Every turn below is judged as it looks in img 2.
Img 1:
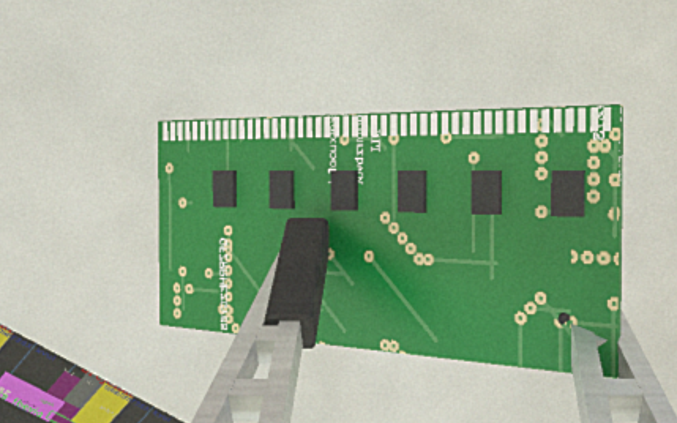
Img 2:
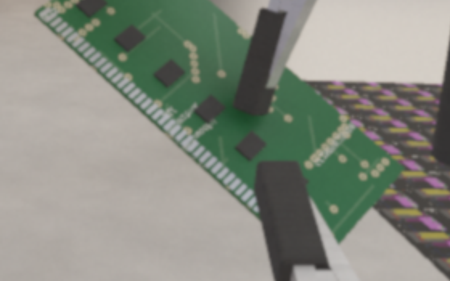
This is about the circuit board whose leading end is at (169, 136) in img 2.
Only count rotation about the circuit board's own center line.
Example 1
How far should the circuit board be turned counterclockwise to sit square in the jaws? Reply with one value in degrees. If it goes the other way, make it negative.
29
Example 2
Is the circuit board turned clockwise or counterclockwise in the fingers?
Clockwise
